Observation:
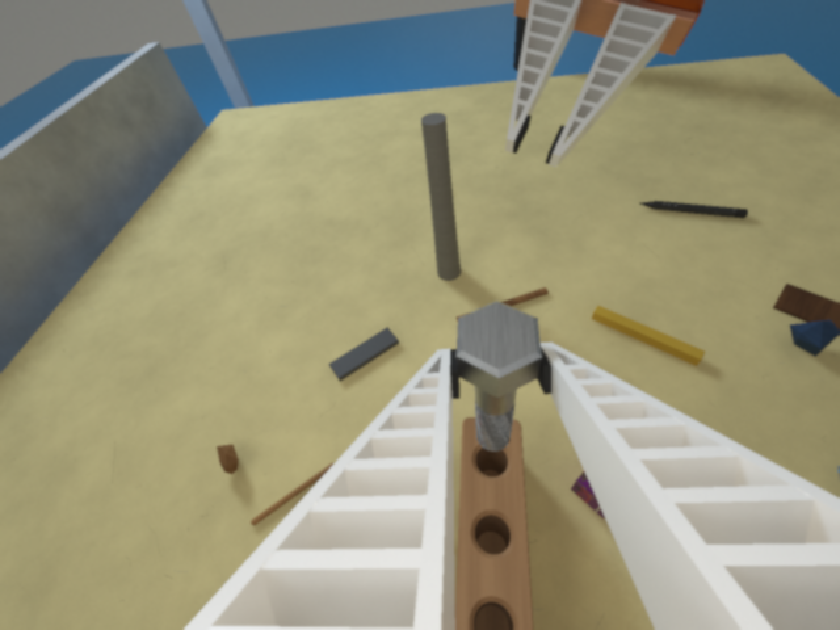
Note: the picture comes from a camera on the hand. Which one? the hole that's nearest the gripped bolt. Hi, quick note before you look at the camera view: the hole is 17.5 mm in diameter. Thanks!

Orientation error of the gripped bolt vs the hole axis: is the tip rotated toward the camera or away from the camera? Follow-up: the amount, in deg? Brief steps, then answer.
If it were straight, the gripped bolt would be seen about 21° from end-on
It's seen about 21° from end-on
Its tail end leans 21 - 21 = 0°
Final answer: 0 degrees
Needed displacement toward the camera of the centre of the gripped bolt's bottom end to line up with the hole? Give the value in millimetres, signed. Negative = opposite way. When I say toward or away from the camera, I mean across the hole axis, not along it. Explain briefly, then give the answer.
Tip at (493, 435), hole at (491, 459)
Gap along the axis ≈ 36.8 mm
Pushed straight in, it lands at (492, 460)
Its miss has a component of 1.0 px toward the camera
Scale that way ≈ 1.85 px/mm
Offset = 1.0 / 1.85 = 0.5 mm
Final answer: -0.5
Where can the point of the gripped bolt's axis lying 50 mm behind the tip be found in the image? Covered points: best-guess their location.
(495, 385)
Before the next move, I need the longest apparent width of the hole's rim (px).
34 px
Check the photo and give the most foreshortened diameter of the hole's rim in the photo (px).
31 px
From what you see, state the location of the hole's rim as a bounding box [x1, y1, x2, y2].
[475, 443, 508, 476]
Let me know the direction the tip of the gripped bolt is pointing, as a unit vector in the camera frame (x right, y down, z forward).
[0.13, 0.61, 0.78]
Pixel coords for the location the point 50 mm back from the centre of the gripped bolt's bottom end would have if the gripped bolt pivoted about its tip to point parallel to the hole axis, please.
(495, 385)
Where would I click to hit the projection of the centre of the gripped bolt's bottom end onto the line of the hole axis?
(492, 434)
